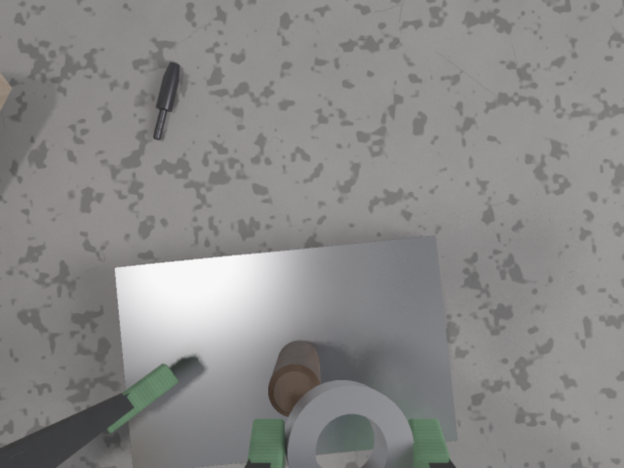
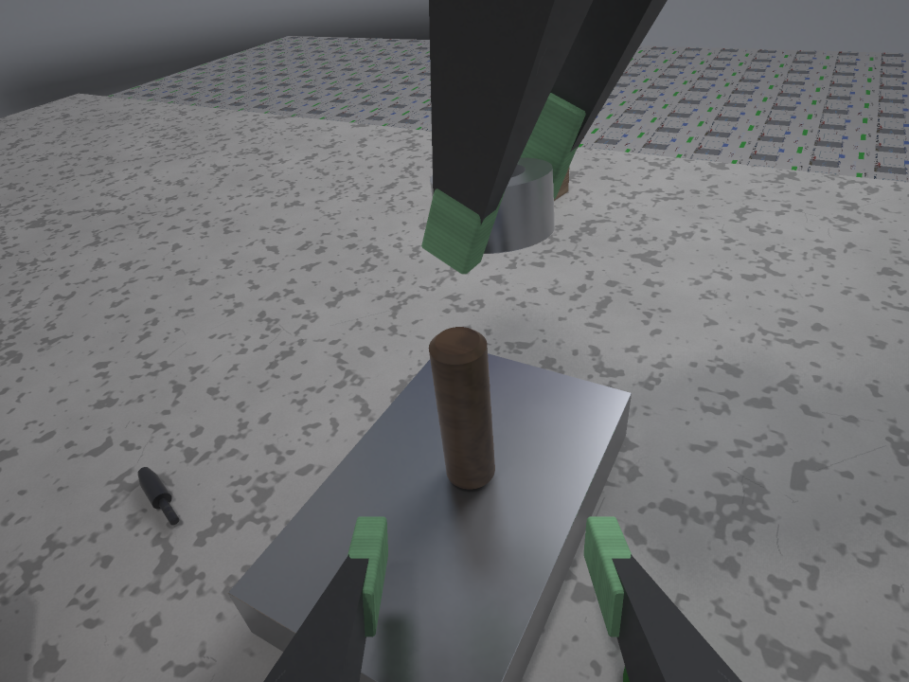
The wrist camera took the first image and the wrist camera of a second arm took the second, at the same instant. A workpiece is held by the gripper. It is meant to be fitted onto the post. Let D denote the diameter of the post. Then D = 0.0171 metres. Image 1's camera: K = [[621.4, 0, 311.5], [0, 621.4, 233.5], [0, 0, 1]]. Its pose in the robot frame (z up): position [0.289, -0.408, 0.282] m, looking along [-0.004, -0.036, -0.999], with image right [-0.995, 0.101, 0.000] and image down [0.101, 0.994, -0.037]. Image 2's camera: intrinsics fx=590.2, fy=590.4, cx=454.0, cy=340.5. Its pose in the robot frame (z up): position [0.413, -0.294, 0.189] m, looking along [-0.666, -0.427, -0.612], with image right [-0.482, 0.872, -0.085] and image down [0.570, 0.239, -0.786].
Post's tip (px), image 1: (294, 392)
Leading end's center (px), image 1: (341, 439)
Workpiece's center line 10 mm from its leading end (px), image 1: (347, 446)
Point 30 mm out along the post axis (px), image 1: (291, 416)
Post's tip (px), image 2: (457, 340)
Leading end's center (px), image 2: (495, 232)
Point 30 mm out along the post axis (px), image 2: (447, 249)
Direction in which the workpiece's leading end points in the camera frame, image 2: [0.11, 0.86, 0.49]
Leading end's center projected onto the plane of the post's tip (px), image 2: (499, 321)
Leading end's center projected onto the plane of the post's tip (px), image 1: (337, 411)
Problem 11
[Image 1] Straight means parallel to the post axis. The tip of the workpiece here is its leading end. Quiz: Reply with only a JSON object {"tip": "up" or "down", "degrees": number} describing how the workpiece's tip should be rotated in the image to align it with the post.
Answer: {"tip": "up", "degrees": 6}
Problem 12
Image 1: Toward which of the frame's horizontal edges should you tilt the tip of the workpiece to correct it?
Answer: Toward the top edge
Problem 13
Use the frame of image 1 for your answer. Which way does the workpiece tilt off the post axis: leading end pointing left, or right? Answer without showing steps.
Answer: Left
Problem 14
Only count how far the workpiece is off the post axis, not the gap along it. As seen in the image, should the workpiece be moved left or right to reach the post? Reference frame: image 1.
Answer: Left
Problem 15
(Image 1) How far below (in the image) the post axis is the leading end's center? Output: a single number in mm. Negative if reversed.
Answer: 6
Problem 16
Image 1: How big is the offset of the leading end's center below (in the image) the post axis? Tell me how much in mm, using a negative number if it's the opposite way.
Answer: 6
